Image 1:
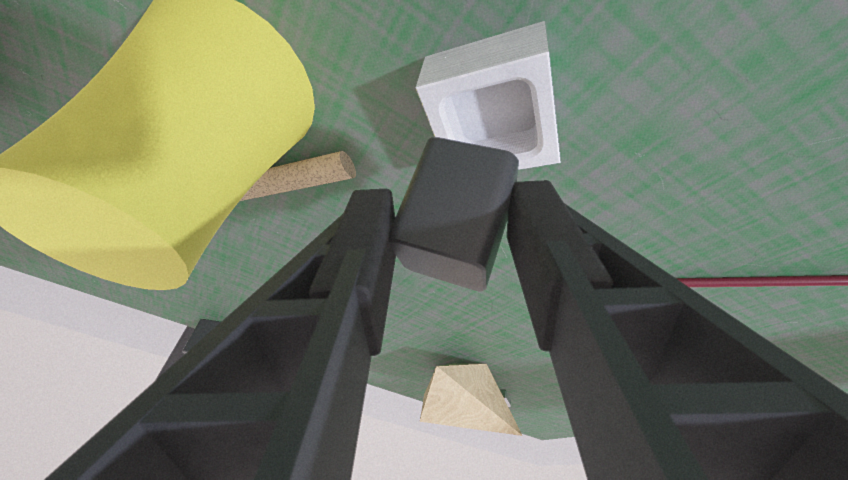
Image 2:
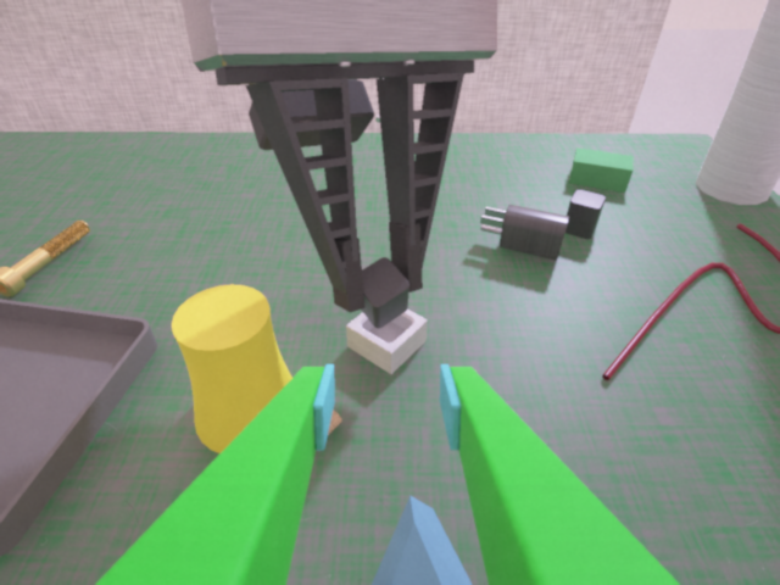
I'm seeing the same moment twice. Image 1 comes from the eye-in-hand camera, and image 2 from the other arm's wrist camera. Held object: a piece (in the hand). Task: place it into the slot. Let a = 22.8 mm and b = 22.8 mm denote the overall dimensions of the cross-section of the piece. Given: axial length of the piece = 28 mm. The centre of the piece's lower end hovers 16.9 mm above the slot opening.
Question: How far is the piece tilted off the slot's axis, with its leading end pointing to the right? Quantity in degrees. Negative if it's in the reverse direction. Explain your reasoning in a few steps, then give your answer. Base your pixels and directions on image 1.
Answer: Leading end at (473, 169)
20 mm back along its center line: (449, 237)
If it were straight, that would be at (467, 227)
The difference has a component of 19.1 px to the left
At about 4.29 px/mm, that's 19.1 / 4.29 = 4.5 mm
Its tail end leans asin(4.5 / 20) = 13° that way, so its leading end points to the right
So: 13

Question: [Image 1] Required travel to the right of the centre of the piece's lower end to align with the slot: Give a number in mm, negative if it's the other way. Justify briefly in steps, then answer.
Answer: Leading end at (473, 169), slot at (492, 128)
Gap along the axis ≈ 16.9 mm
Pushed straight in, it lands at (477, 130)
Its miss has a component of 14.4 px to the left
Scale that way ≈ 3.54 px/mm
Offset = 14.4 / 3.54 = 4.1 mm
So: 4.1

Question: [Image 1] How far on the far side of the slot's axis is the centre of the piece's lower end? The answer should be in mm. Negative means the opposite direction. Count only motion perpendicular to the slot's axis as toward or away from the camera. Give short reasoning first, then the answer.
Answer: Image 1: leading end at (473, 169), slot at (492, 128)
Image 2: leading end at (382, 304), slot at (387, 322)
Let g be the gap along the axis, d the offset away from image 1's camera, and s the offset to the right in image 1
s ≈ -4.1 mm
In image 1 it looks 10.2 mm out along the axis: 0.57 g + 0.82 d + 0.03 s = 10.2
In image 2 it looks 9.9 mm out along the axis: 0.71 g - 0.58 d + 0.39 s = 9.9
Solving: g = 16.9 mm, d = 0.8 mm
So: 0.8

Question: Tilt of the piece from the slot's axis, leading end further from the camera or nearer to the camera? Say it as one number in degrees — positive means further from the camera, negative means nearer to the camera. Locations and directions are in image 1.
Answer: -18

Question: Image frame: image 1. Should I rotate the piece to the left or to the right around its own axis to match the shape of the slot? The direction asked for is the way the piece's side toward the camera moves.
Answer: left

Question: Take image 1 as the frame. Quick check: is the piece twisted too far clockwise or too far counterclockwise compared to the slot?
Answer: clockwise

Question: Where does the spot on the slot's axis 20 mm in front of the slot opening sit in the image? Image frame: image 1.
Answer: (489, 175)

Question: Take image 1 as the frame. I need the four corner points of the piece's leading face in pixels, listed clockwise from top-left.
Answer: (428, 134), (518, 152), (512, 198), (439, 181)

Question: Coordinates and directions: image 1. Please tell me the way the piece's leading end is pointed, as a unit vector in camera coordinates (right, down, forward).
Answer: [0.34, -0.89, 0.31]

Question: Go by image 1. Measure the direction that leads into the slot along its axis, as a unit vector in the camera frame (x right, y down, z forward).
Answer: [0.14, -0.77, 0.62]

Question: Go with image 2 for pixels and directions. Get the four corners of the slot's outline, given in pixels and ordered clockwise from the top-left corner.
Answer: (358, 324), (384, 303), (415, 320), (390, 343)

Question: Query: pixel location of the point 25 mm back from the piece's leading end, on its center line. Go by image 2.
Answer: (380, 283)

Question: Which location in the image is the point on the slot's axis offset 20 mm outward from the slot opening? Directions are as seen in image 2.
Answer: (387, 297)

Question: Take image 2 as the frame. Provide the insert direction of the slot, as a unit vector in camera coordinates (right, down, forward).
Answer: [0.00, 0.76, 0.64]

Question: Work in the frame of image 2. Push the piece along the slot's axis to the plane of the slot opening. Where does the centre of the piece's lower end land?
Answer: (382, 326)

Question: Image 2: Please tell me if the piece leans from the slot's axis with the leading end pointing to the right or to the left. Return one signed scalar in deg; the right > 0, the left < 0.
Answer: 1
